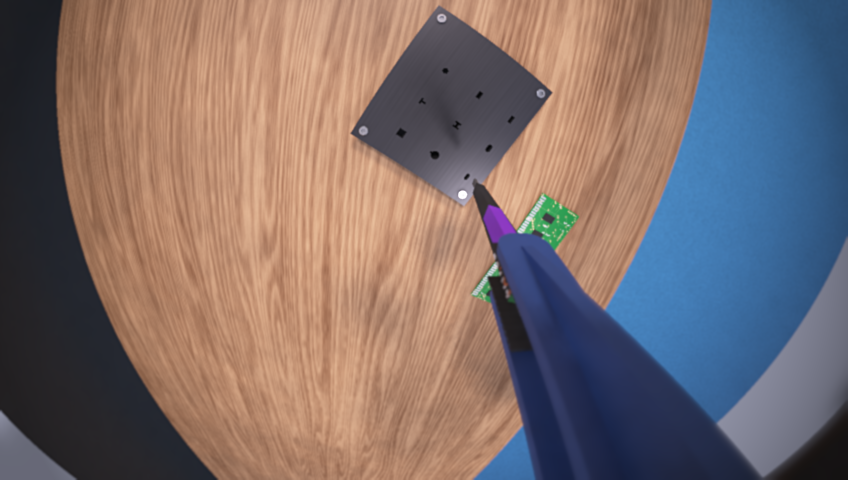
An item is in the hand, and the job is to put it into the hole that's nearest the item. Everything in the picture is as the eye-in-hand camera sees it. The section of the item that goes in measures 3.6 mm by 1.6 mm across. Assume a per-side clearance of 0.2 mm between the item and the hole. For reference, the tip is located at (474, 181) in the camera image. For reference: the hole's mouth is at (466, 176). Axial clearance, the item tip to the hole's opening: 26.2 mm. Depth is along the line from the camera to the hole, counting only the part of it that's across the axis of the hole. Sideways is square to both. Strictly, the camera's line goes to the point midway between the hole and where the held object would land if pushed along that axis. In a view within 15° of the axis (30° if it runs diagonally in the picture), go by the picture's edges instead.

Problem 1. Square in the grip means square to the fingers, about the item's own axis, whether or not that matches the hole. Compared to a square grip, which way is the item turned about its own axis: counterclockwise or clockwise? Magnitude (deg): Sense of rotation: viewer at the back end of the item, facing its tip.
Unclear from this view: probably between 36 degrees clockwise and 3 degrees counterclockwise. A closer look or another angle would help.
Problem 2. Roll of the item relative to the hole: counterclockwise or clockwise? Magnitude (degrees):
Hard to tell from this view: probably between 10 degrees clockwise and 30 degrees counterclockwise. I'd look again from closer, or from another side.
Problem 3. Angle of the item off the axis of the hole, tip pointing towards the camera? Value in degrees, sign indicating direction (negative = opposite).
0
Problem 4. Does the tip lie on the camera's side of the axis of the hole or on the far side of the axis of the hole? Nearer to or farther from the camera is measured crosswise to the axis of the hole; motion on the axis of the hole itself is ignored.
Camera's side
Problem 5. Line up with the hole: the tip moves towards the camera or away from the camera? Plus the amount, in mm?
5.2 mm away
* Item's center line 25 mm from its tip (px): (484, 200)
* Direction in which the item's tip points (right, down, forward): [-0.02, -0.48, 0.88]
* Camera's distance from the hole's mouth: 18.4 cm
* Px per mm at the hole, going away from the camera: 1.7
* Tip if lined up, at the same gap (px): (474, 192)
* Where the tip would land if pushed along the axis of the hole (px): (466, 167)
